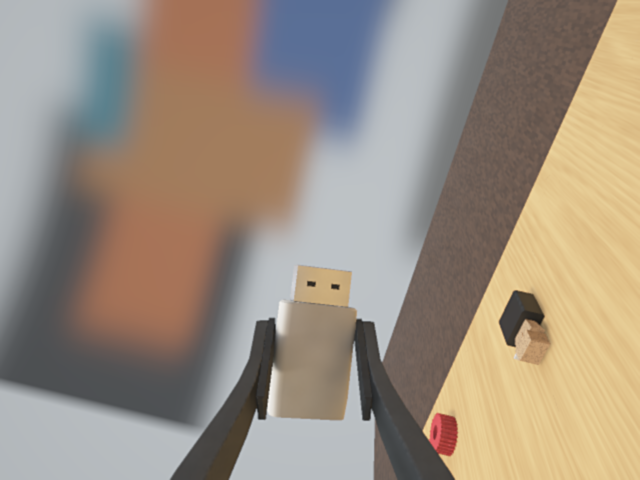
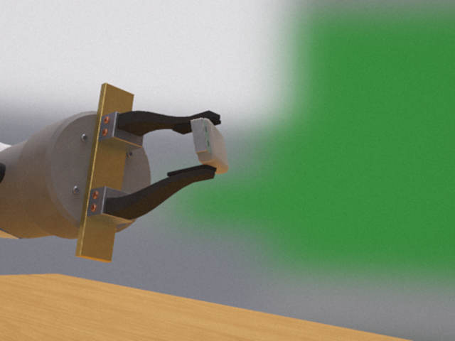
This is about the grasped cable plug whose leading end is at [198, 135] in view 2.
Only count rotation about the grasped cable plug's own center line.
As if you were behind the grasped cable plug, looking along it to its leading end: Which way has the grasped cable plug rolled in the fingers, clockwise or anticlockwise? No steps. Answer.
Clockwise

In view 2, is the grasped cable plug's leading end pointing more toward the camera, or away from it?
Toward

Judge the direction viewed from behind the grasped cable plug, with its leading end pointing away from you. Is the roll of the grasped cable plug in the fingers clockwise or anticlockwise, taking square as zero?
Clockwise
